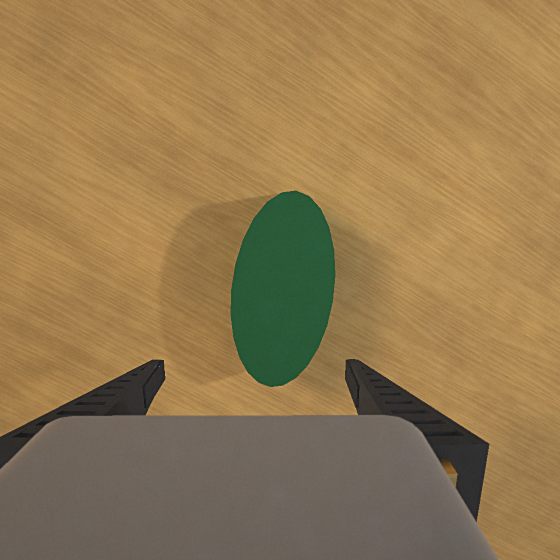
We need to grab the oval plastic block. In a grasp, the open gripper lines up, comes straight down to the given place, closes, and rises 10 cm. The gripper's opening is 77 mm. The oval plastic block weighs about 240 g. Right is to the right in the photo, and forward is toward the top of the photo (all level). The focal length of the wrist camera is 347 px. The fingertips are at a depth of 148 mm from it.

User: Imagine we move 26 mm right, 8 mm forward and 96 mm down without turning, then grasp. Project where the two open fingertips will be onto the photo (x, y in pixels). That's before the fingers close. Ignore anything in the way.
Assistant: (245, 290) and (356, 290)

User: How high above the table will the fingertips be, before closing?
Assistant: 23 mm

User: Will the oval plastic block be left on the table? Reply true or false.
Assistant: true
